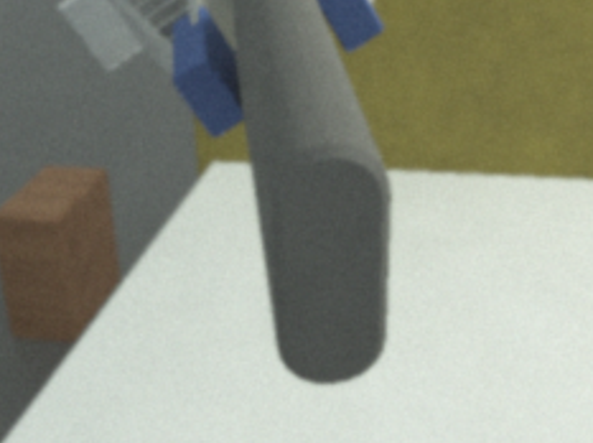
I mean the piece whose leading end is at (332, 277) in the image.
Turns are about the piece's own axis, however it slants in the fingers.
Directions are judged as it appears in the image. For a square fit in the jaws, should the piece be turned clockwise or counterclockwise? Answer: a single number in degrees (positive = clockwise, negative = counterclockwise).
-30
